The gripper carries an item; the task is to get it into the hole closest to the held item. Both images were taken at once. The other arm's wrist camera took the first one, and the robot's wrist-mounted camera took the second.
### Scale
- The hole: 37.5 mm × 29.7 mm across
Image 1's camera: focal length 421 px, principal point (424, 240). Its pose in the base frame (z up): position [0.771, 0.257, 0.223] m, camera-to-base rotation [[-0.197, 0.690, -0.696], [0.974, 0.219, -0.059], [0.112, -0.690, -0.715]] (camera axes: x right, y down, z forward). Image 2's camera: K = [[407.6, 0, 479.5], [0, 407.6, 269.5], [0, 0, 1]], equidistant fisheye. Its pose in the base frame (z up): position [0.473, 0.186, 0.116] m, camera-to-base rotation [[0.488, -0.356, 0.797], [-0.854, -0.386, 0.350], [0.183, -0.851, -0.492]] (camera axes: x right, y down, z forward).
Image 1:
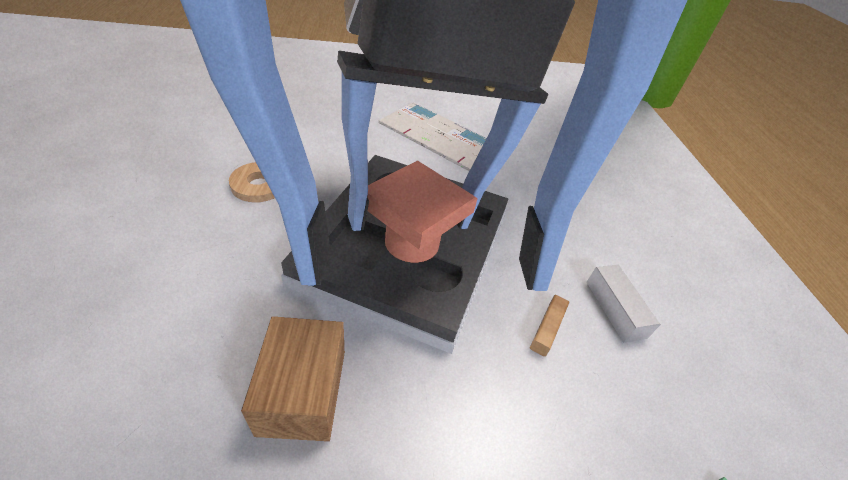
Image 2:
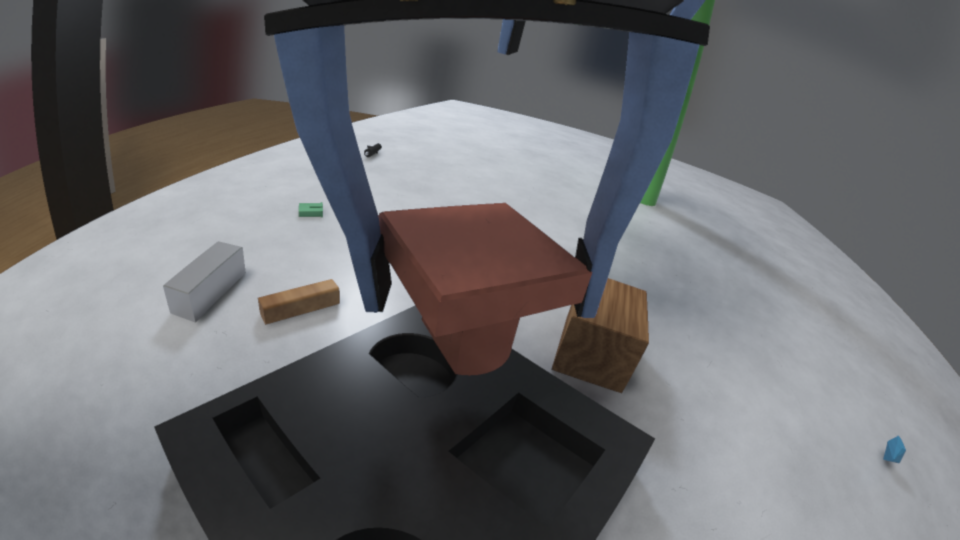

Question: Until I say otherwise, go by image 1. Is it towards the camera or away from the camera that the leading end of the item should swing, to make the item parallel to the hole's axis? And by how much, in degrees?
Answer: Away, 2.0°

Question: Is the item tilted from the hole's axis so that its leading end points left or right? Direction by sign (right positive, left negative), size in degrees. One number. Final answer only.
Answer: -0.6

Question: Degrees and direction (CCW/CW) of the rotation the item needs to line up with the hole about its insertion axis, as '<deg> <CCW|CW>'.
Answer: 21.4 CCW

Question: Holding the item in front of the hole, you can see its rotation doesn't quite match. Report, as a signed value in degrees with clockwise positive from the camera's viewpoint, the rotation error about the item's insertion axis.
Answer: +21.4 degrees

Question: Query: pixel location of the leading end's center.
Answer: (412, 242)

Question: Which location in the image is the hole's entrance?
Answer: (436, 269)

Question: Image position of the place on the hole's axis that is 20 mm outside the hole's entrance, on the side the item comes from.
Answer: (439, 250)

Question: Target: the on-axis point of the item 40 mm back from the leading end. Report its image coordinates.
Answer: (419, 195)

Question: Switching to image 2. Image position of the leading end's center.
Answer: (462, 339)

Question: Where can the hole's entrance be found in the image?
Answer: (413, 362)

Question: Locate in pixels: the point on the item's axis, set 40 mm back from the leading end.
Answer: (480, 243)

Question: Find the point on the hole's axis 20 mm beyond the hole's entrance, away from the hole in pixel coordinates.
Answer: (417, 325)

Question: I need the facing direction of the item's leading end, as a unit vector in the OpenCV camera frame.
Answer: [-0.16, 0.84, 0.52]

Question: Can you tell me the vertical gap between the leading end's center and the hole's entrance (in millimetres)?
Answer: 23.6 mm

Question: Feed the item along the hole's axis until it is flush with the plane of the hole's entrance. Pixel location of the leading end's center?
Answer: (453, 383)

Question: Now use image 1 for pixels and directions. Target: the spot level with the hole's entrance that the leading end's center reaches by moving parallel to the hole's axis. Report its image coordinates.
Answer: (409, 265)

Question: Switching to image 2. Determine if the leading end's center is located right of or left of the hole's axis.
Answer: Right

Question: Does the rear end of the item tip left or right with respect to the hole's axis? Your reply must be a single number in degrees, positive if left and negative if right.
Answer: 1.3
